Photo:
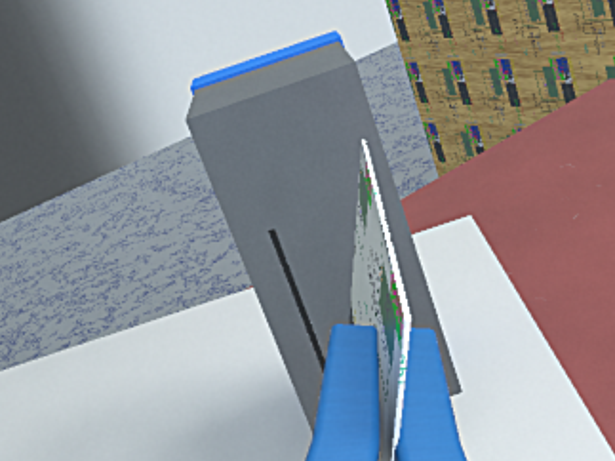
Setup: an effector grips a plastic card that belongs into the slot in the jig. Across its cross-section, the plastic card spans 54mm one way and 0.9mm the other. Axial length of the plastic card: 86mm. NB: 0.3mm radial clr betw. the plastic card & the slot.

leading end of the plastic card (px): [356, 240]
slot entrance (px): [306, 321]
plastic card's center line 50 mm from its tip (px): [373, 345]
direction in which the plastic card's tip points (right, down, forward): [-0.09, -0.37, 0.92]
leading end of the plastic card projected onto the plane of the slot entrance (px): [355, 237]
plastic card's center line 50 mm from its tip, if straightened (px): [387, 329]
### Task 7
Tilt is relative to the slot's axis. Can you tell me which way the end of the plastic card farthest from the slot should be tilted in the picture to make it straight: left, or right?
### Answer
Right
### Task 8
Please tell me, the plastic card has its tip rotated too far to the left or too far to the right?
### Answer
Too far to the right.
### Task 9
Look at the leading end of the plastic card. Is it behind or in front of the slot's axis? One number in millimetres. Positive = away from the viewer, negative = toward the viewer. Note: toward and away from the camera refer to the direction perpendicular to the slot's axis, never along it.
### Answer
-20.0
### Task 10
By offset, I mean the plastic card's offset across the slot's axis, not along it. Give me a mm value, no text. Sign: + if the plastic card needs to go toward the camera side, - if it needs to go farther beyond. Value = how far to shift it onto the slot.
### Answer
-20.0
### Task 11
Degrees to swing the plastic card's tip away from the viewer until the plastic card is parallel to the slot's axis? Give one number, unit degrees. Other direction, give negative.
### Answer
3.4
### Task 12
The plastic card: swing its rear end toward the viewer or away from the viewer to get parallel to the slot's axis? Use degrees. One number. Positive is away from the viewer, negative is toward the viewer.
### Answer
-3.4
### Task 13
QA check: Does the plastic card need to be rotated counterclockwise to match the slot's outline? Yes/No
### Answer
Yes
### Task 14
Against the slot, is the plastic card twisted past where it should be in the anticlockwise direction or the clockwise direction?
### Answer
clockwise
